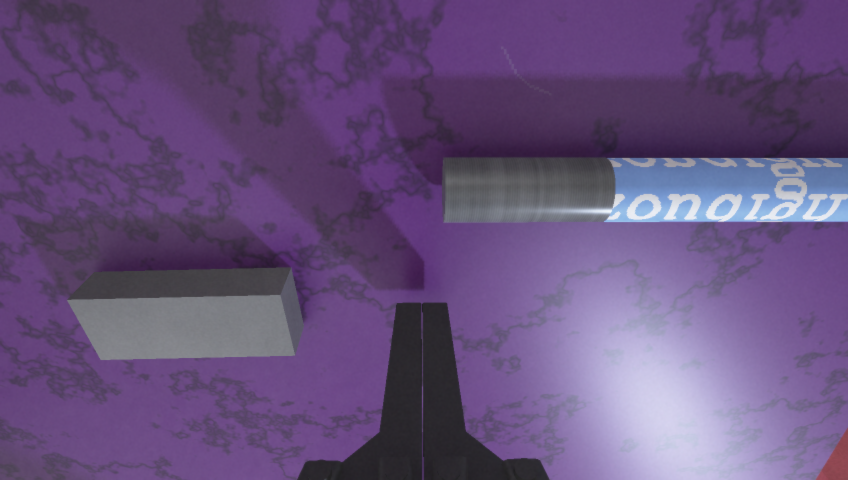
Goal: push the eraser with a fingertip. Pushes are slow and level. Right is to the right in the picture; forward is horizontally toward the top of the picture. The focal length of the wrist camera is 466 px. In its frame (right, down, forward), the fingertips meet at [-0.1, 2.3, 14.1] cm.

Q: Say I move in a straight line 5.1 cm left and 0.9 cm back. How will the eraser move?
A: It slides, and turns clockwise by about 10° (seen from above).

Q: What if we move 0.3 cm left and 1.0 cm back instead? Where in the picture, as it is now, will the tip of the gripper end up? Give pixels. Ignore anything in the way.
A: [412, 341]

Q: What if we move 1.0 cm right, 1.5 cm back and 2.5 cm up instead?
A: [457, 419]

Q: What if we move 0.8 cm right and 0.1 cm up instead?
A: [450, 318]

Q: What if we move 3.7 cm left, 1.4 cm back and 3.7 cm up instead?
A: [276, 459]
